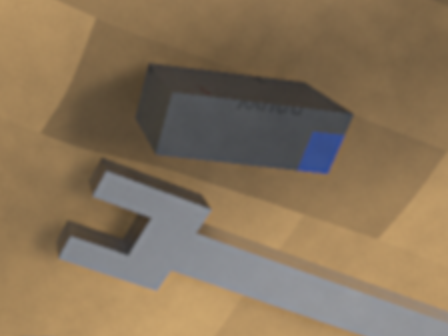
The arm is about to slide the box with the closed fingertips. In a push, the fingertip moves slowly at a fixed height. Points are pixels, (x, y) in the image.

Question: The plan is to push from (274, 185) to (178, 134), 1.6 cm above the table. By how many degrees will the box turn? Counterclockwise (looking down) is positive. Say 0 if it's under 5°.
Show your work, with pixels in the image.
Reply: In the image, it goes mostly left.
The center of mass is at (234, 116).
The push's line passes below the center of mass.
Pushing left, below the center of mass, turns it clockwise.
Answer: -11
